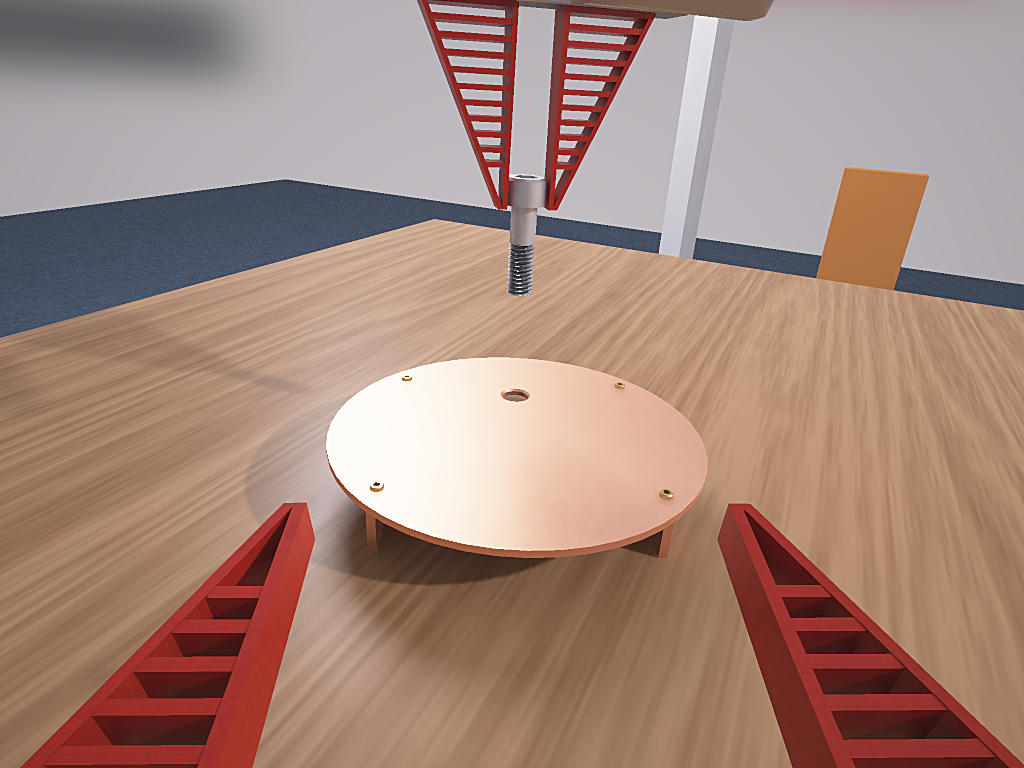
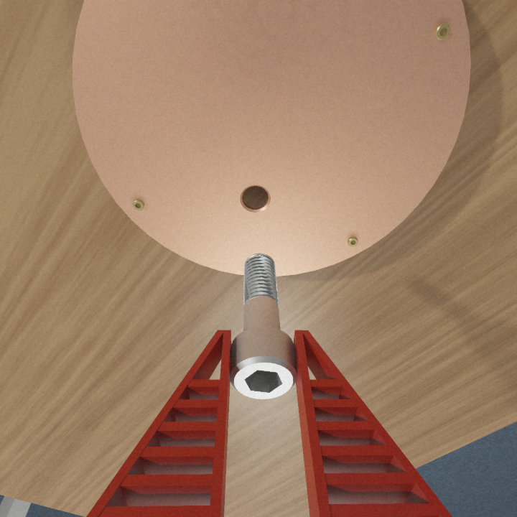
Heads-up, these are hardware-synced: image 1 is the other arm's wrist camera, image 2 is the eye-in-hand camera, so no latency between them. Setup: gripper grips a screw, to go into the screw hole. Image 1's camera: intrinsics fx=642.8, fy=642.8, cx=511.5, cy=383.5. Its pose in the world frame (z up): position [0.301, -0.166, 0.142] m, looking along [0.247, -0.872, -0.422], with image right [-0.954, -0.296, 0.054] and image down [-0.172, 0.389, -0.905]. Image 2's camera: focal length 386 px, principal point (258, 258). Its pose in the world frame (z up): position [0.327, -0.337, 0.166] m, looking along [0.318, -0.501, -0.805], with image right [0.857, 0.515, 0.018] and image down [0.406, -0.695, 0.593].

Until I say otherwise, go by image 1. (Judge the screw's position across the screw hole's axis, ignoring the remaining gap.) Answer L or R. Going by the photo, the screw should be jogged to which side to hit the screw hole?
R

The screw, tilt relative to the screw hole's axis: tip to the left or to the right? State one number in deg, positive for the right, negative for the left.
0

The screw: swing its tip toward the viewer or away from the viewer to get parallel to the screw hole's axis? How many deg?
0 deg

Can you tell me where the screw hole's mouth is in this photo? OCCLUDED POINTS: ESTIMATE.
(515, 395)

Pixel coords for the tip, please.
(519, 293)

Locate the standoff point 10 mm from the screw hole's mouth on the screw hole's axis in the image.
(516, 373)

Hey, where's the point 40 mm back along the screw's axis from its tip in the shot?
(525, 187)

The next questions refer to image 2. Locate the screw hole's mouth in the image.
(255, 199)

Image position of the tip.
(259, 264)

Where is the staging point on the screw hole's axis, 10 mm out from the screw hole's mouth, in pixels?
(255, 211)

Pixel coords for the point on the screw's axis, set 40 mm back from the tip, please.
(263, 367)

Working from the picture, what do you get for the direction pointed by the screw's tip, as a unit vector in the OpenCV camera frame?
[-0.02, -0.59, 0.81]

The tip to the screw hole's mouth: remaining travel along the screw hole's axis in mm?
44.3 mm

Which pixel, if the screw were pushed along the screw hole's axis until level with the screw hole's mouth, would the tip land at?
(257, 199)

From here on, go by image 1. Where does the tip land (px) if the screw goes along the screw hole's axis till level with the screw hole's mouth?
(512, 394)
